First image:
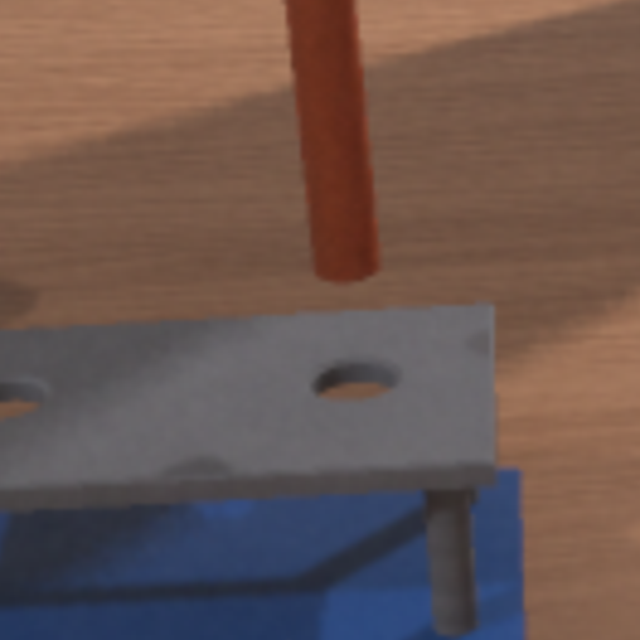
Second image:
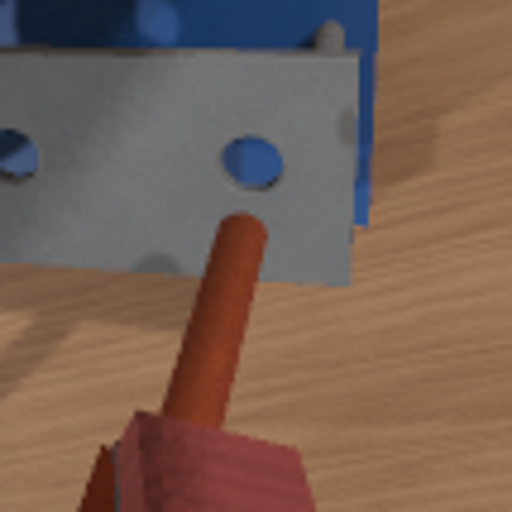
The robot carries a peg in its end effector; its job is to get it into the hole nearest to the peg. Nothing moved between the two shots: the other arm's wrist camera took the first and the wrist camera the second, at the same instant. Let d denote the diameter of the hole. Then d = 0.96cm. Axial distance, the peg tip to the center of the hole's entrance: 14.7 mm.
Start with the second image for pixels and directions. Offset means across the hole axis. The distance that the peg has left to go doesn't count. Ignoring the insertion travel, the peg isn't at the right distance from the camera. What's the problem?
It's too far from the camera.
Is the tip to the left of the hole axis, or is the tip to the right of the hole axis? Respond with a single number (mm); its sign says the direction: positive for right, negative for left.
1
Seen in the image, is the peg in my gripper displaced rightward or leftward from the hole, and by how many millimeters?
Rightward, 1 mm
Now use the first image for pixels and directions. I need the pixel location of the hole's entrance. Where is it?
(353, 378)
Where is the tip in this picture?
(347, 268)
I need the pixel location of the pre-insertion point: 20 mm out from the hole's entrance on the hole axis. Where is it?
(338, 210)
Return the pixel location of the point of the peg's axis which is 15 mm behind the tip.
(334, 137)
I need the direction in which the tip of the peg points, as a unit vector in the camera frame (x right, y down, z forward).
[0.08, 0.86, 0.50]
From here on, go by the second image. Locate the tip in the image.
(242, 234)
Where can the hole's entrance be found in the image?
(250, 167)
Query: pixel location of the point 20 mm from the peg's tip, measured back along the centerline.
(219, 317)
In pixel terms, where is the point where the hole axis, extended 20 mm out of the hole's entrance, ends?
(231, 234)
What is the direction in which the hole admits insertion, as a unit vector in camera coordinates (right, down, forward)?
[0.27, -0.49, 0.83]
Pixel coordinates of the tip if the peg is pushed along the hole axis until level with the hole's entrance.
(255, 185)
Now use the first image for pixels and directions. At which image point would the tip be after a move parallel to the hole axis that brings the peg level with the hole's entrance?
(358, 391)
